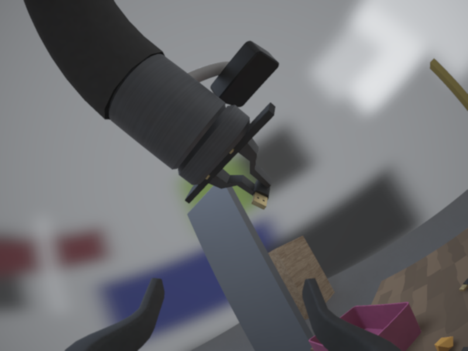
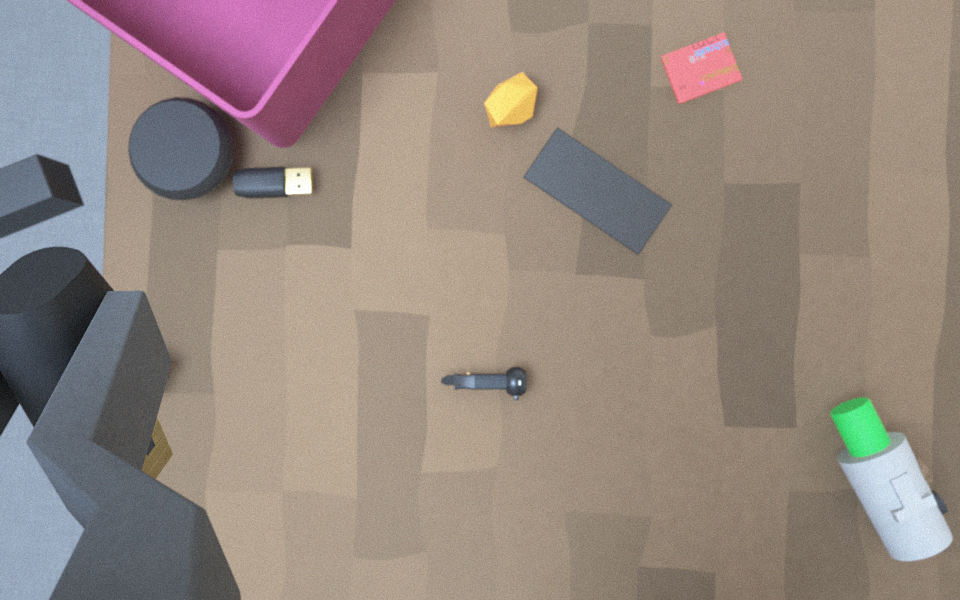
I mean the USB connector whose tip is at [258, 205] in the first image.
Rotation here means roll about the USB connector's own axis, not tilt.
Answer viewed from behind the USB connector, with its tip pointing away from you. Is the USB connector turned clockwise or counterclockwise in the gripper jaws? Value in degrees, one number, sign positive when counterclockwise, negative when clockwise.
-15
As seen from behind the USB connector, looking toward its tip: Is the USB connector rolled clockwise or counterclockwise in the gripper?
clockwise
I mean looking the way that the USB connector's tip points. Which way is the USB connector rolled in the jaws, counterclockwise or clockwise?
clockwise
